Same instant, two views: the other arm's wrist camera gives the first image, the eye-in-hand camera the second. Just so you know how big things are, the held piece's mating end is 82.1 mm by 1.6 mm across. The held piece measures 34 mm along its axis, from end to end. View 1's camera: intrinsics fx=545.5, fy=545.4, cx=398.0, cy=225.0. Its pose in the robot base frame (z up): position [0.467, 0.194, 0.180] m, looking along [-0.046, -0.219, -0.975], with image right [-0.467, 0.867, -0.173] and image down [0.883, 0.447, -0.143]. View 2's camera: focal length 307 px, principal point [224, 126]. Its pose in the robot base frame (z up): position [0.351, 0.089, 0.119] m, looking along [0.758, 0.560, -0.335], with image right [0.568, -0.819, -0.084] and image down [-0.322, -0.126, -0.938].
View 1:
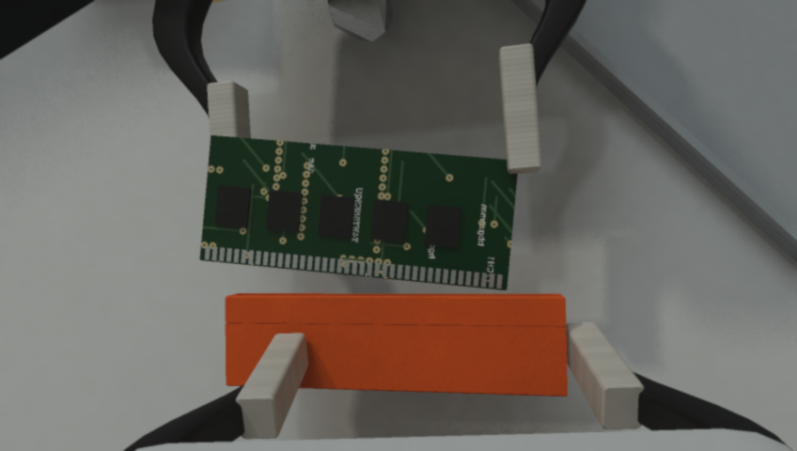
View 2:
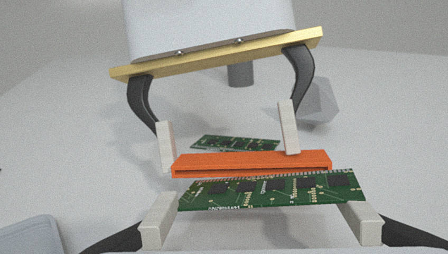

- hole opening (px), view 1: [388, 294]
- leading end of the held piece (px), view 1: [350, 275]
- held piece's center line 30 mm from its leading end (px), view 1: [361, 162]
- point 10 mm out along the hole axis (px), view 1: [388, 256]
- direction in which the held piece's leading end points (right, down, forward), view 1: [-0.09, 1.00, 0.00]
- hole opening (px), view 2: [248, 170]
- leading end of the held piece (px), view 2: [268, 176]
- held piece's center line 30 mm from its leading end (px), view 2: [261, 201]
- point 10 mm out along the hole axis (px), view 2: [247, 177]
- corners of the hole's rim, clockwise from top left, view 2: [176, 170], [326, 166], [326, 171], [176, 174]
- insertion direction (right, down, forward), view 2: [0.13, -0.22, 0.97]
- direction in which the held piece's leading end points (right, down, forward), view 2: [0.24, -0.22, 0.95]
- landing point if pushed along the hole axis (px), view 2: [268, 172]
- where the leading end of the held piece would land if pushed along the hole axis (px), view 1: [351, 294]

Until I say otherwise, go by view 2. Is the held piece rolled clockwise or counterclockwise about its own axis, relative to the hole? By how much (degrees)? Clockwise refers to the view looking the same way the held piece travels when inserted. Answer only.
counterclockwise, 6°

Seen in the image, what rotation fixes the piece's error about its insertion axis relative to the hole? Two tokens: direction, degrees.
clockwise 6

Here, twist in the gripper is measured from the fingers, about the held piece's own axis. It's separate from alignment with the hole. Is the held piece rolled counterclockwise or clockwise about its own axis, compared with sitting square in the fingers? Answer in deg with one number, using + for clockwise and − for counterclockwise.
-6

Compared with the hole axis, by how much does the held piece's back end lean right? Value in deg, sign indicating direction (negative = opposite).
-6

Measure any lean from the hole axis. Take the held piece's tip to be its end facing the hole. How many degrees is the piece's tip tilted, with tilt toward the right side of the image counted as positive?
6°

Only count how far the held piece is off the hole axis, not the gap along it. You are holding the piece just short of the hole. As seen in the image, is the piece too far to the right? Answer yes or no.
Yes

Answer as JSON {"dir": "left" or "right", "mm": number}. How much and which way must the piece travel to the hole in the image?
{"dir": "left", "mm": 10.5}

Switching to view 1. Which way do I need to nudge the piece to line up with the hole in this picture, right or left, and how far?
Right, 9.9 mm
